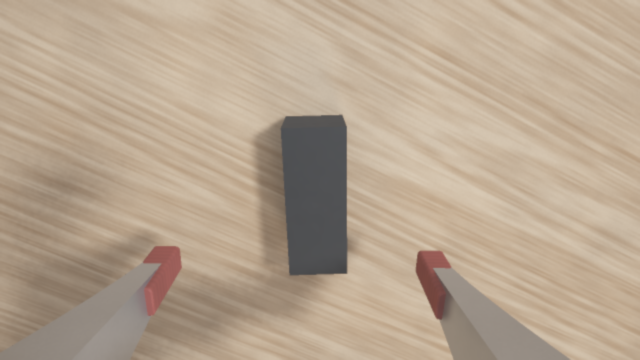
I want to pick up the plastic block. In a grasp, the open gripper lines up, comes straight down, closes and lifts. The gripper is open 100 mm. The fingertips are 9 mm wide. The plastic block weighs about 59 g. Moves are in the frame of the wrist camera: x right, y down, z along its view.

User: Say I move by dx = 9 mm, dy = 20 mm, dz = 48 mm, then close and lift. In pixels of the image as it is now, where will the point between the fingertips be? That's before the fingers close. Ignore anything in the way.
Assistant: [319, 278]

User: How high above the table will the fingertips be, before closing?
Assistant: 15 mm

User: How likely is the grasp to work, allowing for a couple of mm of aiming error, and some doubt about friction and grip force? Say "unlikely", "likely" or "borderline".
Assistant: unlikely

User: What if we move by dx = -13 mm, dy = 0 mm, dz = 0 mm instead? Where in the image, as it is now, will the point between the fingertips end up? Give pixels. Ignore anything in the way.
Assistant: [268, 259]
